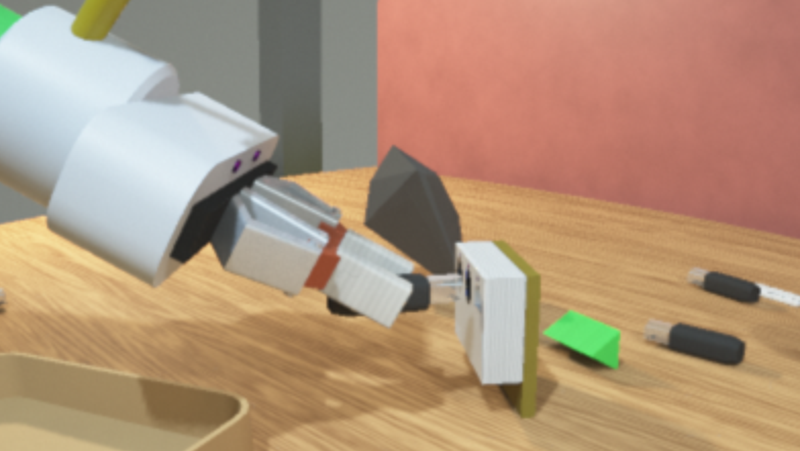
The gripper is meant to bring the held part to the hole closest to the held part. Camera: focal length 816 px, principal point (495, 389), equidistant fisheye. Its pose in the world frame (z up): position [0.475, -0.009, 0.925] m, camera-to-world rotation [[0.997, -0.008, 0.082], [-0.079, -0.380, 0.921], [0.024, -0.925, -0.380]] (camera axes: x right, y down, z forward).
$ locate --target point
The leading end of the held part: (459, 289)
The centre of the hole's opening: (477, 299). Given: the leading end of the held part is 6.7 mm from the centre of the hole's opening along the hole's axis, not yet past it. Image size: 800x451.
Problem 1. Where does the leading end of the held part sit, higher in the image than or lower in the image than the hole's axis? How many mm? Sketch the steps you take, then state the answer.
Leading end at (459, 289), hole at (477, 299)
Gap along the axis ≈ 6.7 mm
Pushed straight in, it lands at (476, 288)
Its miss has a component of 11.0 px up in the image
Scale that way ≈ 2.53 px/mm
Offset = 11.0 / 2.53 = 4.3 mm
=> Higher, 4.3 mm

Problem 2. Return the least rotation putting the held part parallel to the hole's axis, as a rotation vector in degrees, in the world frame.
[0, -2, -13]

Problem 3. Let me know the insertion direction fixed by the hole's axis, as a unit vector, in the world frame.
[0.99, 0.13, 0.00]

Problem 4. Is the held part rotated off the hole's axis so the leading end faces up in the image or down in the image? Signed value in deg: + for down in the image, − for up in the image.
-2

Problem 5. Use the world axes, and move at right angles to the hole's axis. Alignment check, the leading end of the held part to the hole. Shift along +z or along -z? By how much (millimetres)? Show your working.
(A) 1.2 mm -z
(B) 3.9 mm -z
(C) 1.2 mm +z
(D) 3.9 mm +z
Move down in the image ≈ 4.4 mm, along [0.04, -0.27, -0.96]
Move farther from the camera ≈ -1.1 mm, along [-0.13, 0.95, -0.27]
z: 4.4 × -0.96 + -1.1 × -0.27 = -3.9 mm
=> B

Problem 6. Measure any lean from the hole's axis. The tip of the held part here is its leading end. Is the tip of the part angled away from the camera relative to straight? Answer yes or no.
yes

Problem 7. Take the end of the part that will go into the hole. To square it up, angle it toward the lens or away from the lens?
Toward the lens
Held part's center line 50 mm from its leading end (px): (336, 298)
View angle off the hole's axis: 79°
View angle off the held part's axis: 67°
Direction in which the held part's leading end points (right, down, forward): [0.90, -0.11, 0.42]
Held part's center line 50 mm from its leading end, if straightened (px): (332, 294)
